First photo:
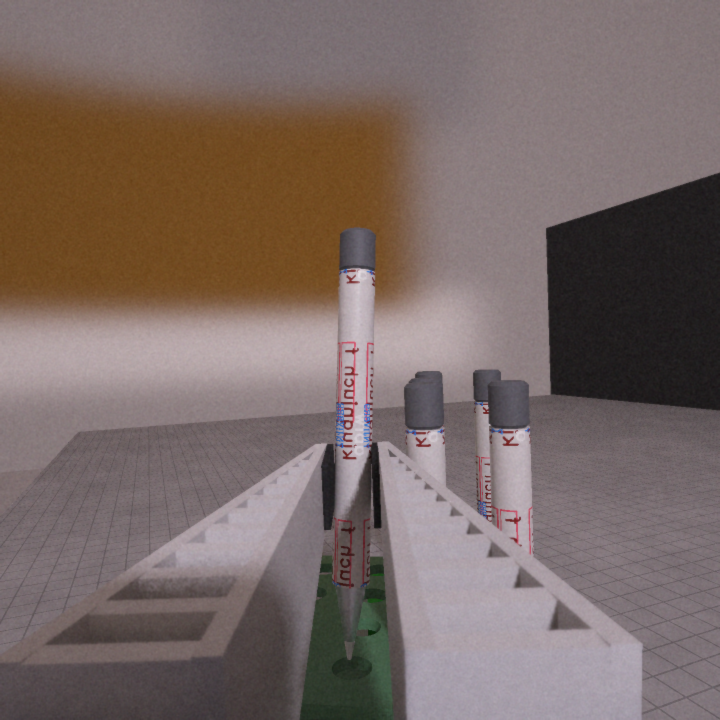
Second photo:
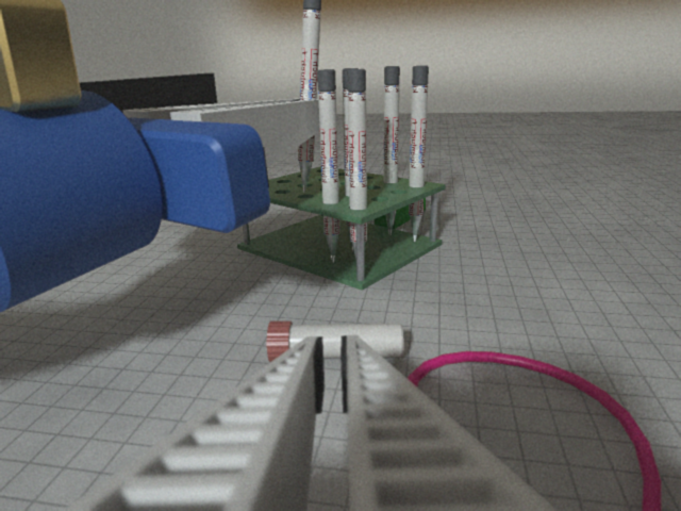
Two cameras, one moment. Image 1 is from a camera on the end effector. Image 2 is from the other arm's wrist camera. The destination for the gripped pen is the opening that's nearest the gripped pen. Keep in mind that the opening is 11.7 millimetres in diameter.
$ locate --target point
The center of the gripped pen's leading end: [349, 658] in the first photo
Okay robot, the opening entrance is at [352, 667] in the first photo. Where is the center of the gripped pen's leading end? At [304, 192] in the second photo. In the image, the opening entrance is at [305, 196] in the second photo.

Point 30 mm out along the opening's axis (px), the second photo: [303, 152]
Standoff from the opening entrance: 2.8 mm
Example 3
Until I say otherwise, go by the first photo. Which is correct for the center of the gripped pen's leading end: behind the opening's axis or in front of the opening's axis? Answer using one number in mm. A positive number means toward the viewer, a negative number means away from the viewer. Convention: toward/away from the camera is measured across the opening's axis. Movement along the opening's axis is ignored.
0.4
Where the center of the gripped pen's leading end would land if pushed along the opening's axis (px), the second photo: [304, 196]
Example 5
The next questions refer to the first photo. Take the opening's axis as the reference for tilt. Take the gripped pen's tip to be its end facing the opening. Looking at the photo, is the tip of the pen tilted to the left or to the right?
To the left.
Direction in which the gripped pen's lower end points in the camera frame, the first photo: [-0.02, 1.00, -0.07]
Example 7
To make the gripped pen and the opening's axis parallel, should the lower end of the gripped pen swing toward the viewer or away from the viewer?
Away
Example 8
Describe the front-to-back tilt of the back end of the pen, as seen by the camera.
Leaning away from the camera
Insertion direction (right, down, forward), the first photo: [0.03, 1.00, 0.02]
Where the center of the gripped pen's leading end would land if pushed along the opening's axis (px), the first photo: [349, 668]
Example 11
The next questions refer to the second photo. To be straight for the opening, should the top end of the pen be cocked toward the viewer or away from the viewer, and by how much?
Toward the viewer, 2°
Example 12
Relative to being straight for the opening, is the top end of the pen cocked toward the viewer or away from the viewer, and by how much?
Away from the viewer, 2°
